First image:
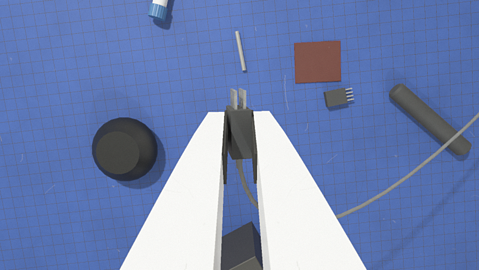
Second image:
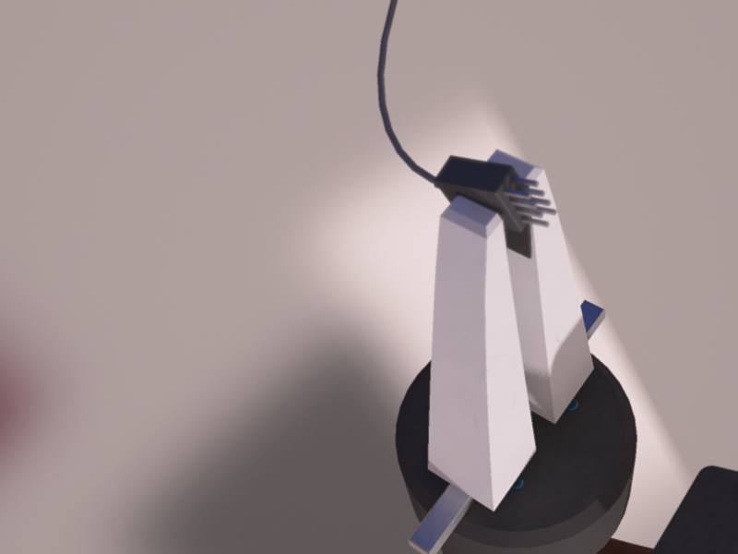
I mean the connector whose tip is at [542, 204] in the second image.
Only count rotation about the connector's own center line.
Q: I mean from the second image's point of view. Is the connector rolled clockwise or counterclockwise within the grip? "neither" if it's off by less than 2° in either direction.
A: Counterclockwise

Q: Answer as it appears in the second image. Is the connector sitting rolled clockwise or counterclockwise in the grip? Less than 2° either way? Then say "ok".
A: Counterclockwise
